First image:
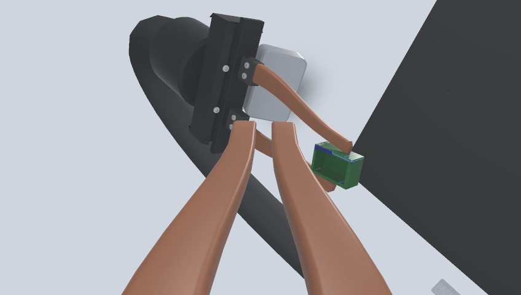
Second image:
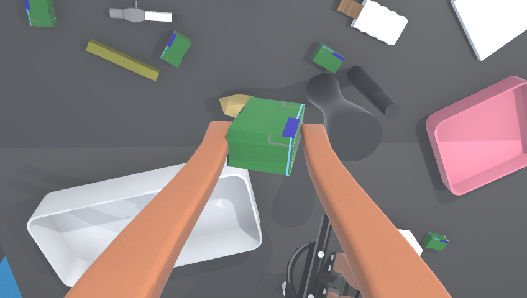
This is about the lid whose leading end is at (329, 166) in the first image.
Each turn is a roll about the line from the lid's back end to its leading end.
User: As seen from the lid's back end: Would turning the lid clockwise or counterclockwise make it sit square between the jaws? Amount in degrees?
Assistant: 10.3° counterclockwise
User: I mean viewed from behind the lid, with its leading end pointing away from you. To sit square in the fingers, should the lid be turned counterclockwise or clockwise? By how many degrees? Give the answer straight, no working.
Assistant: 10.3° counterclockwise
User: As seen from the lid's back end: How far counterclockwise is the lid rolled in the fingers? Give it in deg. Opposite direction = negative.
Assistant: -10.3
